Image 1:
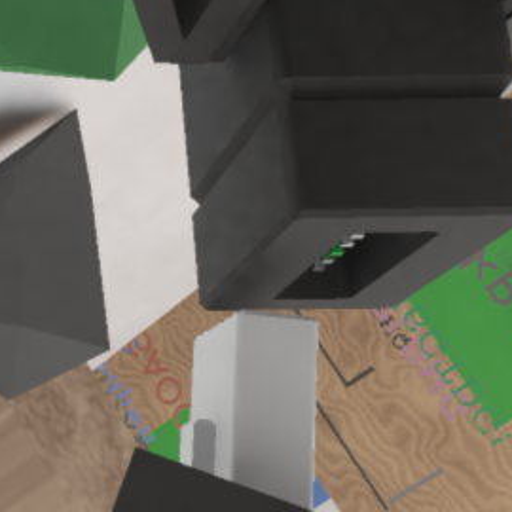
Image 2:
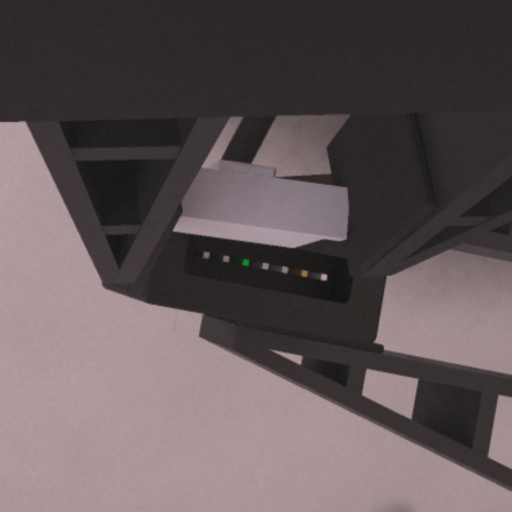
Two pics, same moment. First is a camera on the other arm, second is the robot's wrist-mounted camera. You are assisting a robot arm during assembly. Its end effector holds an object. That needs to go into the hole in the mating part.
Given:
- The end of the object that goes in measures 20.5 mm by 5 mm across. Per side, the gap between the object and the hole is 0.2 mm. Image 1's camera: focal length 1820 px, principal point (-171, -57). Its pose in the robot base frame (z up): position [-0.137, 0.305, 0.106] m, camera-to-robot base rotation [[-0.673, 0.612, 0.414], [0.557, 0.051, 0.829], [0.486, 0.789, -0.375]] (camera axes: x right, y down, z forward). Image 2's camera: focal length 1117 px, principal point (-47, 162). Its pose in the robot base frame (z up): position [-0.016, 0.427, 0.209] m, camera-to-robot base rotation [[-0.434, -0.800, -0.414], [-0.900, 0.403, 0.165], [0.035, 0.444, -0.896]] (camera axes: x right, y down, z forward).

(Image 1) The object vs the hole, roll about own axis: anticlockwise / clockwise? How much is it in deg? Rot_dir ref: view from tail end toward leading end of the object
anticlockwise, 2°
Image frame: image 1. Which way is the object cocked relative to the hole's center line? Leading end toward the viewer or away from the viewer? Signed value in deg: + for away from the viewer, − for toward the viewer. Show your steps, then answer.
Leading end at (251, 327)
10 mm back along its center line: (245, 480)
If it were straight, that would be at (266, 481)
The difference has a component of 0.8 px away from the viewer
At about 1.47 px/mm, that's 0.8 / 1.47 = 0.5 mm
Its tail end leans asin(0.5 / 10) = 3° that way, so its leading end points toward the viewer
Answer: -3
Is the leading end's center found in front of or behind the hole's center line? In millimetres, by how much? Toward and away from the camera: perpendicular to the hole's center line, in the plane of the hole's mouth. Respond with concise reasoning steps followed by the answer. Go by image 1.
Image 1: leading end at (251, 327), hole at (349, 268)
Image 2: leading end at (212, 215), hole at (269, 266)
Let g be the gap along the axis, d the offset away from image 1's camera, and s the offset to the right in image 1
s ≈ -6.6 mm
In image 1 it looks 3.5 mm out along the axis: 0.98 g + 0.19 d + 0.01 s = 3.5
In image 2 it looks -7.3 mm out along the axis: 0.35 g - 0.92 d + 0.2 s = -7.3
Solving: g = 2.2 mm, d = 7.3 mm
Answer: behind, 7.3 mm
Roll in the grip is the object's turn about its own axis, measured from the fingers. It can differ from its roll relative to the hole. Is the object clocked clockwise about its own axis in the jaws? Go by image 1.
yes
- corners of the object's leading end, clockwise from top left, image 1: (193, 336), (238, 308), (319, 316), (262, 343)
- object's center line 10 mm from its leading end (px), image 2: (234, 204)
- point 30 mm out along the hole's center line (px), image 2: (385, 284)
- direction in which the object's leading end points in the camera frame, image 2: [-0.02, 0.17, 0.99]
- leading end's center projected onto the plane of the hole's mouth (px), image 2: (206, 215)
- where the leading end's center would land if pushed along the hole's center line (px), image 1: (248, 295)
